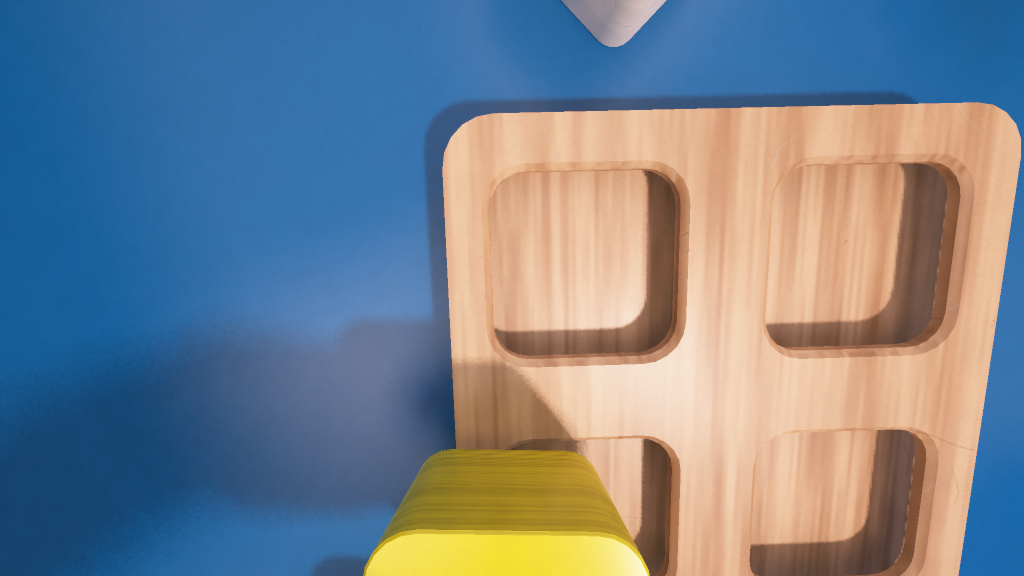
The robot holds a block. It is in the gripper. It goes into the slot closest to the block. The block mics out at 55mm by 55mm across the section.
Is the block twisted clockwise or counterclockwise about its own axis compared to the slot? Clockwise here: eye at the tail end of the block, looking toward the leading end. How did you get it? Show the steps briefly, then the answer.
Across its leading end, its midline runs from [417, 541] to [597, 543]
Matched to the slot, that would run from [417, 545] to [597, 539]
So it's rolled about 2° clockwise
=> clockwise
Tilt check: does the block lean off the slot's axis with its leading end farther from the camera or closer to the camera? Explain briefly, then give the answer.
Leading end at [507, 542]
10 mm back along its center line: [507, 562]
If it were straight, that would be at [507, 569]
The difference has a component of 6.6 px closer to the camera
At about 3.22 px/mm, that's 6.6 / 3.22 = 2.0 mm
Its tail end leans asin(2.0 / 10) = 12° that way, so its leading end points farther from the camera
=> farther
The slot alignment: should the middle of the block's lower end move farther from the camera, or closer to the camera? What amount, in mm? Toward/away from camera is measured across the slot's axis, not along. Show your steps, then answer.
Leading end at [507, 542], slot at [586, 524]
Gap along the axis ≈ 8.8 mm
Pushed straight in, it lands at [507, 522]
Its miss has a component of 13.3 px closer to the camera
Scale that way ≈ 2.81 px/mm
Offset = 13.3 / 2.81 = 4.7 mm
=> 4.7 mm farther
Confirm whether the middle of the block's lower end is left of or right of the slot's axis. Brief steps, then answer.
Leading end at [507, 542], slot at [586, 524]
Gap along the axis ≈ 8.8 mm
Pushed straight in, it lands at [507, 522]
Its miss has a component of 78.3 px left
Scale that way ≈ 3.11 px/mm
Offset = 78.3 / 3.11 = 25.2 mm
=> left
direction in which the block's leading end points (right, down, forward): [0.00, 0.05, 1.00]
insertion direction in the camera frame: [-0.02, -0.15, 0.99]
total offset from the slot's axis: 25.6 mm
